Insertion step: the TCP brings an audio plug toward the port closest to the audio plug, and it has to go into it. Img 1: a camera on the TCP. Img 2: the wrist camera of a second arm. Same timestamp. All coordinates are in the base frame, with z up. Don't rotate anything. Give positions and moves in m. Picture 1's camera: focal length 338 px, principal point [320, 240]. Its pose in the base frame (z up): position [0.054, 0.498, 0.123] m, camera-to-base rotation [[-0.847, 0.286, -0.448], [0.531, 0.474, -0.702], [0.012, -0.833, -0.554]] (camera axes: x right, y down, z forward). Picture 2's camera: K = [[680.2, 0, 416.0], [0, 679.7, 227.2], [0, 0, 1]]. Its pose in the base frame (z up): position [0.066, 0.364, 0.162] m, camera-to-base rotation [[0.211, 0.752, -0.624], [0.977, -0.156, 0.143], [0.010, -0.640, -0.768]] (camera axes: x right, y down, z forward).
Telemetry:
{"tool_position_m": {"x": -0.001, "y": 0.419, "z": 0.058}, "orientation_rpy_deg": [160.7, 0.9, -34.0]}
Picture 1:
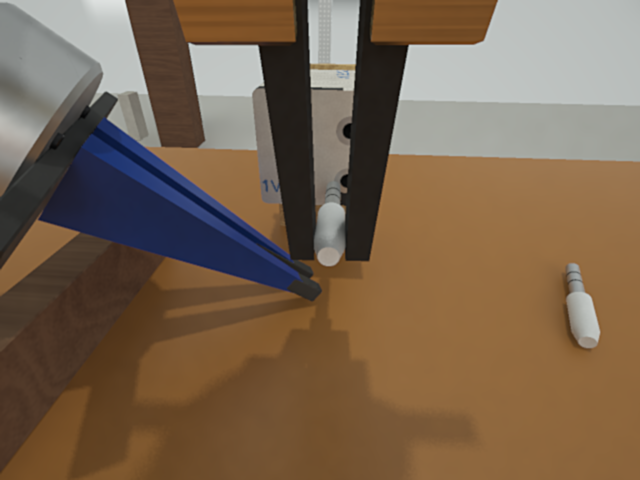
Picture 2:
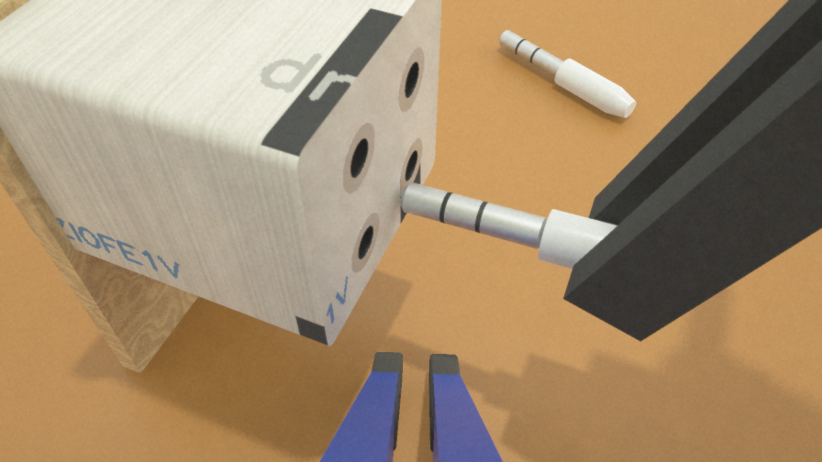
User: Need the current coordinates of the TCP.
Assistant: {"x": -0.001, "y": 0.419, "z": 0.058}
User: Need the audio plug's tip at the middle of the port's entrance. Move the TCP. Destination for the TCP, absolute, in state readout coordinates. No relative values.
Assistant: {"x": -0.007, "y": 0.422, "z": 0.061}
